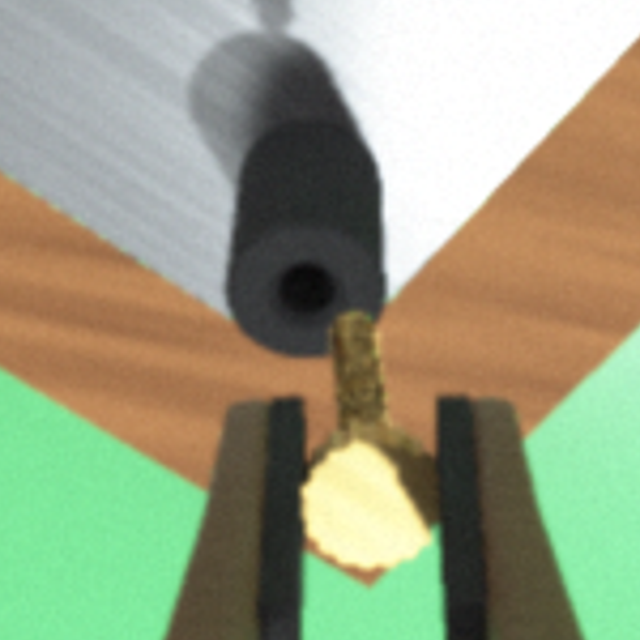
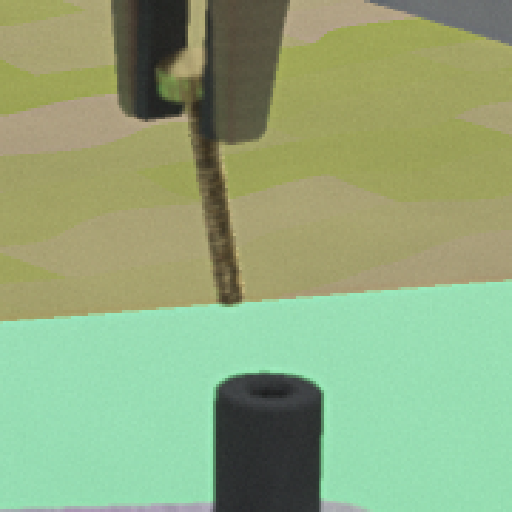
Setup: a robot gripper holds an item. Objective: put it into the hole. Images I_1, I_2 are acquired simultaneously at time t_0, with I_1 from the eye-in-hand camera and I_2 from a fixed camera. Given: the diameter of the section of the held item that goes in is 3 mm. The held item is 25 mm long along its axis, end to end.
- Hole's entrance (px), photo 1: [305, 293]
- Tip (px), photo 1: [353, 331]
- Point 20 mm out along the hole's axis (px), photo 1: [299, 465]
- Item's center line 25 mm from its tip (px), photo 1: [372, 504]
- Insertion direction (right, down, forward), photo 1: [-0.04, -0.57, 0.82]
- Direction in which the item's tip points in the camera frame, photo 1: [-0.08, -0.39, 0.92]
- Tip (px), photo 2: [231, 301]
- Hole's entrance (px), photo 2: [269, 389]
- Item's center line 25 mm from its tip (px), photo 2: [193, 63]
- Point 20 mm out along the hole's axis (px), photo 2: [274, 197]
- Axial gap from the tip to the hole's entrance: 9.1 mm
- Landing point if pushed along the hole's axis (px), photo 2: [229, 386]
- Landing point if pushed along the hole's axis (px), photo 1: [352, 262]
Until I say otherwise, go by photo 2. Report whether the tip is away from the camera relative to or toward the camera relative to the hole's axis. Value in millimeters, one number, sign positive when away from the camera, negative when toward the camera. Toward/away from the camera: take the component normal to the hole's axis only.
0.3
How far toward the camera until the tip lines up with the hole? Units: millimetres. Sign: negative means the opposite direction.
0.3
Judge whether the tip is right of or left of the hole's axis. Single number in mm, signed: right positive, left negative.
-4.1
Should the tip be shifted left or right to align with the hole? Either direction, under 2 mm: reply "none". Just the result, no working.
Right
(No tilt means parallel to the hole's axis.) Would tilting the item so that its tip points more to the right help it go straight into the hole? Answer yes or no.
no
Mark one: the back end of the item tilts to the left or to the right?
left
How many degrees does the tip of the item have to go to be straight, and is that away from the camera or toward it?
8°, toward the camera
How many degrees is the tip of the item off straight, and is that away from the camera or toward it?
8°, away from the camera
